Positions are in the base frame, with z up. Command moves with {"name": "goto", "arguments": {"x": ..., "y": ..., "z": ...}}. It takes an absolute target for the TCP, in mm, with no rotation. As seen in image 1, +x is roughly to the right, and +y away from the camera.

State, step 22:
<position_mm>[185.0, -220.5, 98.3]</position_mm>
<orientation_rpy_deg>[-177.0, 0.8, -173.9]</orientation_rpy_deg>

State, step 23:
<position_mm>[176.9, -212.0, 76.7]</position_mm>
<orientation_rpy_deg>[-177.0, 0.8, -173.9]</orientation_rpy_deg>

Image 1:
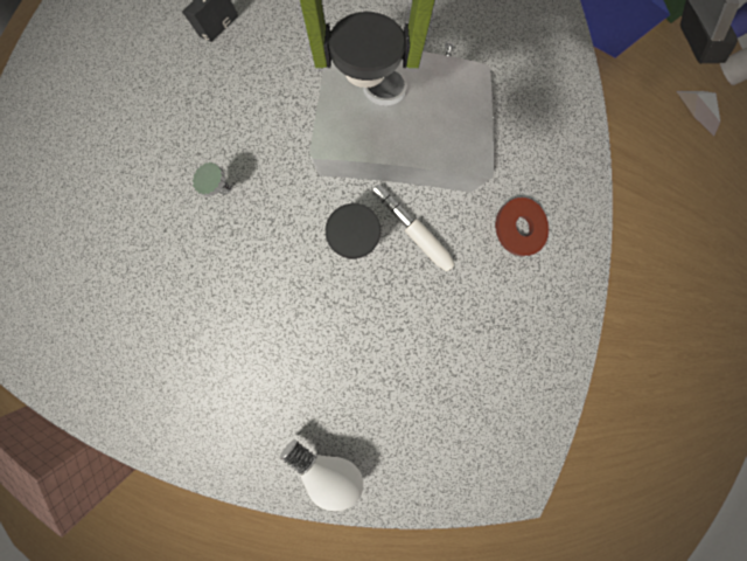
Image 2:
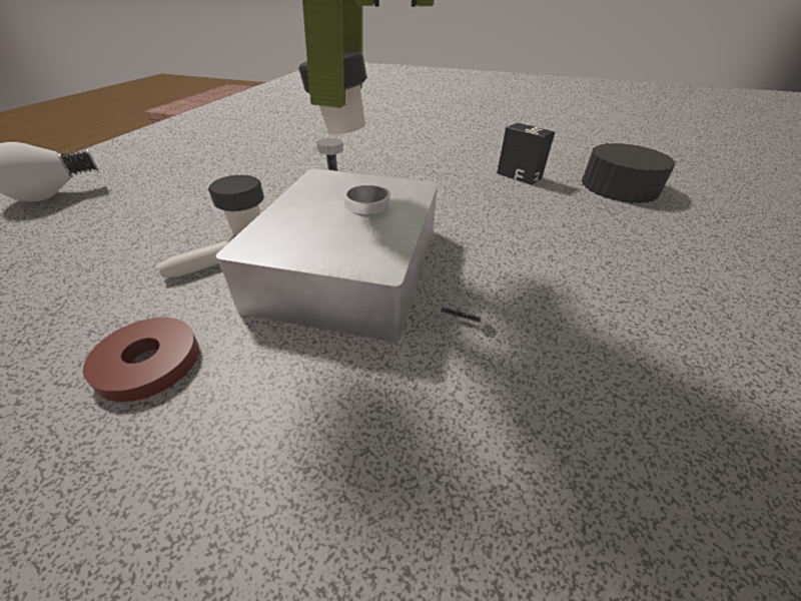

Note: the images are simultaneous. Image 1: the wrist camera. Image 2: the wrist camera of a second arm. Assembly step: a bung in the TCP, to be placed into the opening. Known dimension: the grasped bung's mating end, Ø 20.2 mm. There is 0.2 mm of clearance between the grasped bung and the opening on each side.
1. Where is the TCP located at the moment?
[176.9, -212.0, 76.7]
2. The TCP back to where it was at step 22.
{"name": "goto", "arguments": {"x": 185.0, "y": -220.5, "z": 98.3}}
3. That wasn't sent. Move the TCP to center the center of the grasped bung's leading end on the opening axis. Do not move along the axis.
{"name": "goto", "arguments": {"x": 186.6, "y": -200.0, "z": 76.7}}
